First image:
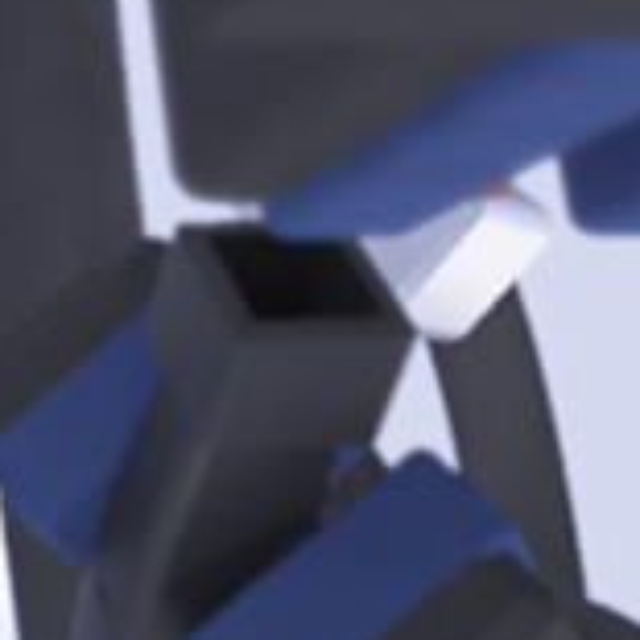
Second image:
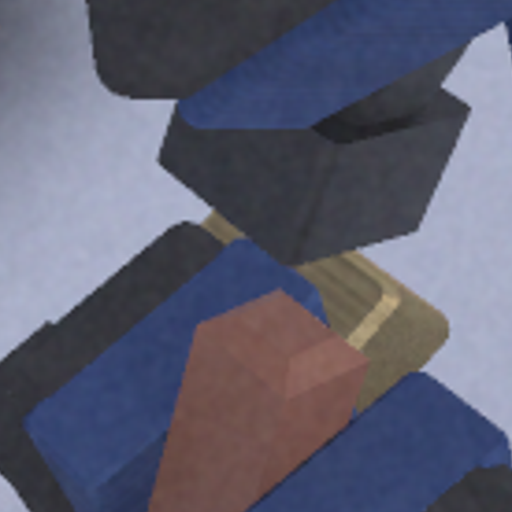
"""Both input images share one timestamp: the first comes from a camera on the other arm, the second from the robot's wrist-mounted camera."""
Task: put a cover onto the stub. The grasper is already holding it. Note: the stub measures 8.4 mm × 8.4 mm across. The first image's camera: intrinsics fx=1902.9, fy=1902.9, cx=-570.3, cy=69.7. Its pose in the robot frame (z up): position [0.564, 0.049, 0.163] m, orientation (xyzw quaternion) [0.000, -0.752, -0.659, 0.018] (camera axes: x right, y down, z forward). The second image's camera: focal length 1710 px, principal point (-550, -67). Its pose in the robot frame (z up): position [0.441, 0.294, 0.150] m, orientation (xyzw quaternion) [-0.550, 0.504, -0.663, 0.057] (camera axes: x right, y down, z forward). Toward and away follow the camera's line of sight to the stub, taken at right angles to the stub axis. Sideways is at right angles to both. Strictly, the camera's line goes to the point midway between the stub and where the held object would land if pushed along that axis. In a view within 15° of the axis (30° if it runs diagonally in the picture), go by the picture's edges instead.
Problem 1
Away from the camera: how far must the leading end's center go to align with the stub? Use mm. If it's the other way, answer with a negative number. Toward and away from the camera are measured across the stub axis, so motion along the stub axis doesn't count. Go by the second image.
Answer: 4.0

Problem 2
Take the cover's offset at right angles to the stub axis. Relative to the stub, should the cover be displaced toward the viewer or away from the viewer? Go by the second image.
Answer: Away from the viewer

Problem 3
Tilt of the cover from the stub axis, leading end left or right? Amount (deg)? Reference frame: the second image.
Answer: 4° left

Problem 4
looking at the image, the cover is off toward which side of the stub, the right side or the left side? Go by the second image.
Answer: the left side

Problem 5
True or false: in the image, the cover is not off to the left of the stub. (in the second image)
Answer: False

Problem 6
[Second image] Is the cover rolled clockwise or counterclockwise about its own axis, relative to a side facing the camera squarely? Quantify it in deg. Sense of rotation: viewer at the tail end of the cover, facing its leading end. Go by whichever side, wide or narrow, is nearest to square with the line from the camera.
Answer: 33° clockwise

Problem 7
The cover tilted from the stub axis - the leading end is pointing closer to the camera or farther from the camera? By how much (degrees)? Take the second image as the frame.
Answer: 5° closer

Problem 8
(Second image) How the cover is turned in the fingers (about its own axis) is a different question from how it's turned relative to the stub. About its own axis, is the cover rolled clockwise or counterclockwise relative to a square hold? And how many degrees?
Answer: 23° counterclockwise
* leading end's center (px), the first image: (294, 274)
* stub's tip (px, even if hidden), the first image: (392, 171)
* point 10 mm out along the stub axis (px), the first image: (340, 281)
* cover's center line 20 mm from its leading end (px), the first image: (224, 478)
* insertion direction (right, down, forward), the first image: [0.00, -0.74, -0.67]
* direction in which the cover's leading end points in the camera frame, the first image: [-0.01, -0.82, -0.58]
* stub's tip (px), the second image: (287, 325)
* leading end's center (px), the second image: (283, 196)
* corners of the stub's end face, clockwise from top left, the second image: (238, 315), (286, 294), (338, 335), (289, 357)
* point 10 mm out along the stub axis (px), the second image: (318, 224)
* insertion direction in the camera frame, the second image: [0.04, 0.84, 0.53]
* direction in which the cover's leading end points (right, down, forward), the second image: [-0.06, 0.87, 0.50]
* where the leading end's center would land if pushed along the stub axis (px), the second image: (240, 346)
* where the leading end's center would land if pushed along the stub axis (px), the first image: (364, 117)
